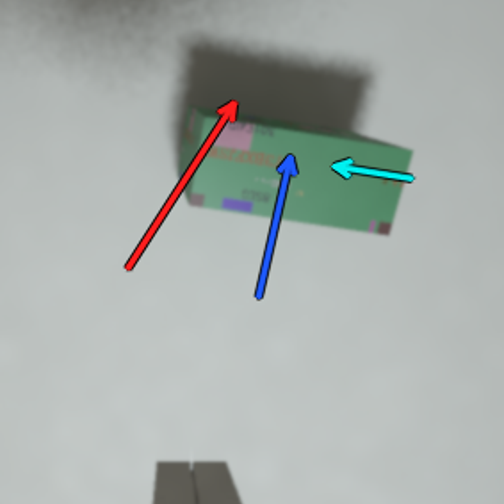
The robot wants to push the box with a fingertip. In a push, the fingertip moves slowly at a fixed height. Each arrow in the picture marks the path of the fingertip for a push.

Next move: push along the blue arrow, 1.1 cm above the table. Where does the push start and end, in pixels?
From [258, 296] to [290, 157]

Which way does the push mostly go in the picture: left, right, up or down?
up

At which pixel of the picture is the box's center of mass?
[279, 164]

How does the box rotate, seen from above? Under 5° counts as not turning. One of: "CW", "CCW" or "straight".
CCW
